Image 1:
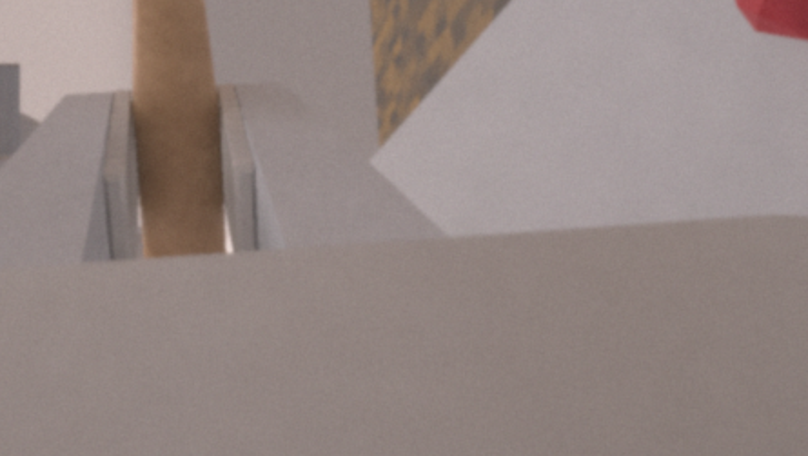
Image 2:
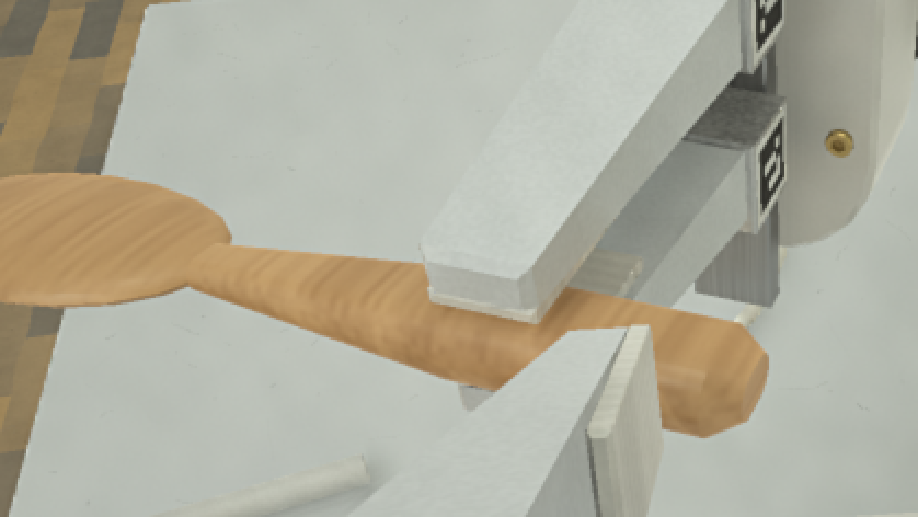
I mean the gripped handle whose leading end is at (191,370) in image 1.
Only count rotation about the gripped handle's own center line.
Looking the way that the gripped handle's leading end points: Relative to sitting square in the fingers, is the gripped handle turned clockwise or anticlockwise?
Anticlockwise
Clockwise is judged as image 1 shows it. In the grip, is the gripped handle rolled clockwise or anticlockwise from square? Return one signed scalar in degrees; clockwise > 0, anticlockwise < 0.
-4
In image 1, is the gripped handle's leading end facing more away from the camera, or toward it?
Away
